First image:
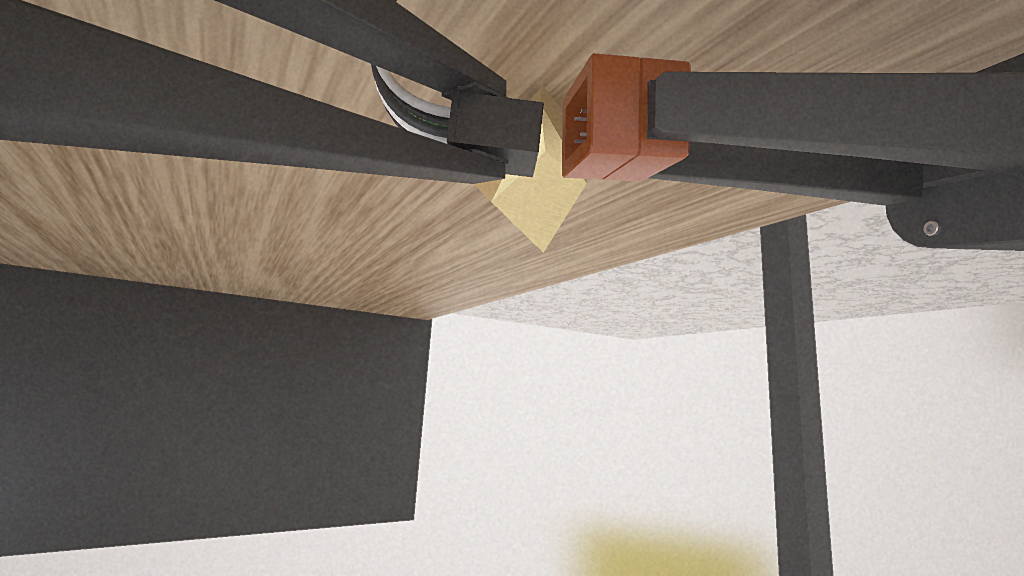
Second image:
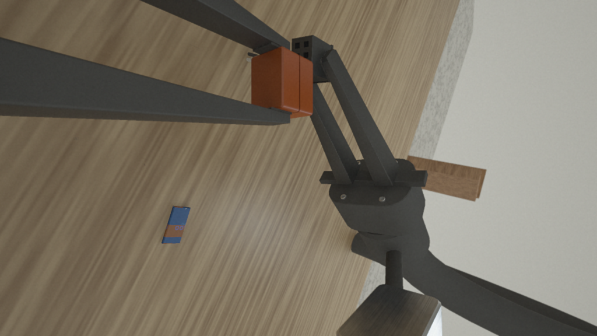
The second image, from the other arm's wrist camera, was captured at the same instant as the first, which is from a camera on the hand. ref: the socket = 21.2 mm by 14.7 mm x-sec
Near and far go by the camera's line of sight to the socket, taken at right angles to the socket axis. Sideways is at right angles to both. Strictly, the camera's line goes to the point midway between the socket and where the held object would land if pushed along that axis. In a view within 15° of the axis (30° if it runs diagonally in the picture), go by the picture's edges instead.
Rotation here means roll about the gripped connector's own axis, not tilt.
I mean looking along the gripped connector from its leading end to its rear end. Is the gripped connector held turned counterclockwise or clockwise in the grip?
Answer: clockwise
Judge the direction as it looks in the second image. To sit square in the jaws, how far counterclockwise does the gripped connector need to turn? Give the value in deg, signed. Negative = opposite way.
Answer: +6.3
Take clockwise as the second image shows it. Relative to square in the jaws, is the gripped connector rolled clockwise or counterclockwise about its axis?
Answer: clockwise
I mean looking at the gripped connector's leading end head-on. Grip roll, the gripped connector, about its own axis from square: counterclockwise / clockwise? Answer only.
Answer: clockwise
